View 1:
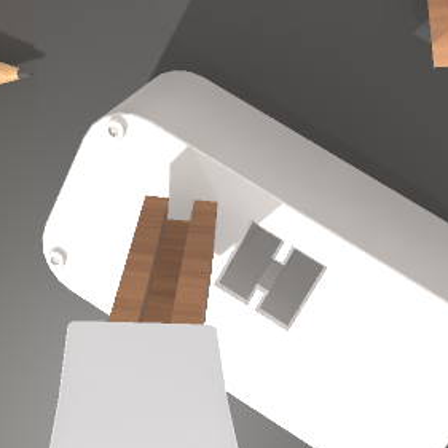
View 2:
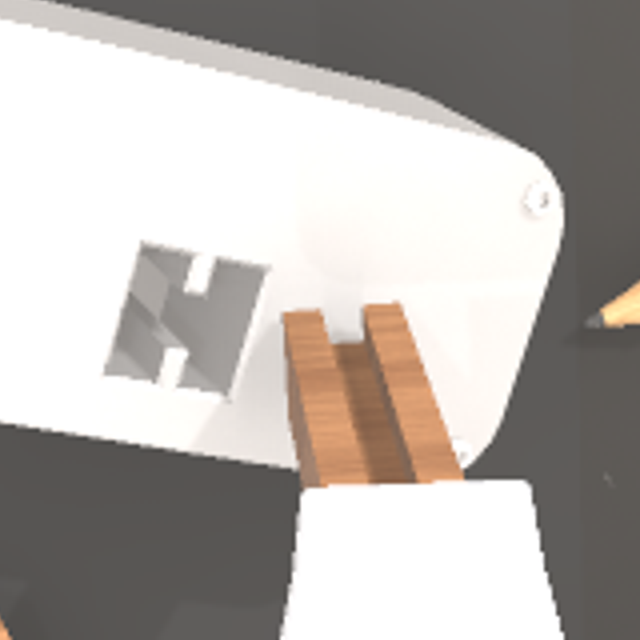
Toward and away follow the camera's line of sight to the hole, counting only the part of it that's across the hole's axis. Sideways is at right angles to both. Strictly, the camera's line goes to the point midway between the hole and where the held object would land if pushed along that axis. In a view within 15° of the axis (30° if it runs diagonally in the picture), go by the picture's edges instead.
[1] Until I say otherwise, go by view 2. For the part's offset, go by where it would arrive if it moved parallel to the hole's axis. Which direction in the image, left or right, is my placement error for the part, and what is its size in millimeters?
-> Right, 18.3 mm
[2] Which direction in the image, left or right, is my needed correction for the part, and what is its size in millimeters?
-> Left, 18.3 mm
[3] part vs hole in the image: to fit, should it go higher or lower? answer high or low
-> high
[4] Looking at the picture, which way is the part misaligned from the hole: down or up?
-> Down
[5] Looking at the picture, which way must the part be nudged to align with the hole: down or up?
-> Up
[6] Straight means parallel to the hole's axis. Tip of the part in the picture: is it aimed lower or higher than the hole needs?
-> higher
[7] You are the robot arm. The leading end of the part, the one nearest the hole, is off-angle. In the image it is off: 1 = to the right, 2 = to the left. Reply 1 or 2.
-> 1
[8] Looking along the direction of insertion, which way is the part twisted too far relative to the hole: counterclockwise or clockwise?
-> counterclockwise
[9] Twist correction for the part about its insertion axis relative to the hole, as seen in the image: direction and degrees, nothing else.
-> clockwise 21°
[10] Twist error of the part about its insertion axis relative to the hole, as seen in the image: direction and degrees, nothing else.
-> counterclockwise 21°
